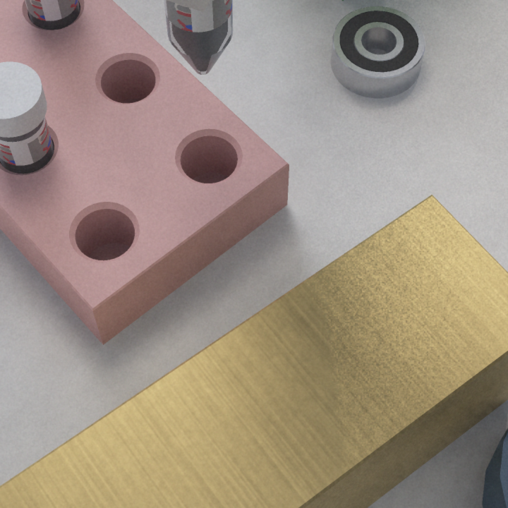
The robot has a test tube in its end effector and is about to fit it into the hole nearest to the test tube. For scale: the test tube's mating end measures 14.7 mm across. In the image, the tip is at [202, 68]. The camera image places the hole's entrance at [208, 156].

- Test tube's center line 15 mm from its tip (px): [199, 25]
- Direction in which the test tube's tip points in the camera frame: [0.00, 0.48, 0.87]
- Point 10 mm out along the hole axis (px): [207, 134]
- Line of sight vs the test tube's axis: 39°
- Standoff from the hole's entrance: 36.6 mm
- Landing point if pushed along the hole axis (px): [208, 156]
